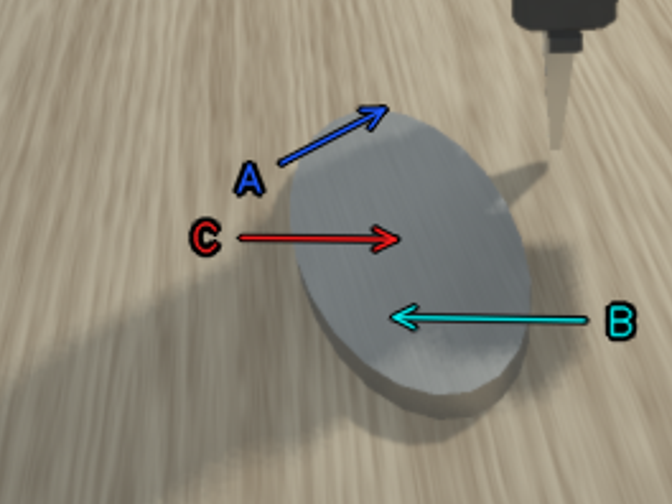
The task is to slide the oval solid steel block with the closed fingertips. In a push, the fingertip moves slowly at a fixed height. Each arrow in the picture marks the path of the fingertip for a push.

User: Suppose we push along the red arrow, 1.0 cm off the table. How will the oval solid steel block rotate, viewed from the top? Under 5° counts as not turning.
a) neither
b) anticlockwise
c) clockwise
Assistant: a

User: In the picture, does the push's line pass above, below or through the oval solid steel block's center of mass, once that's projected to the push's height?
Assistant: Through it

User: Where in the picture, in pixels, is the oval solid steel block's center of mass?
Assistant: [405, 242]

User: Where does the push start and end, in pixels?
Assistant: From [240, 237] to [395, 239]
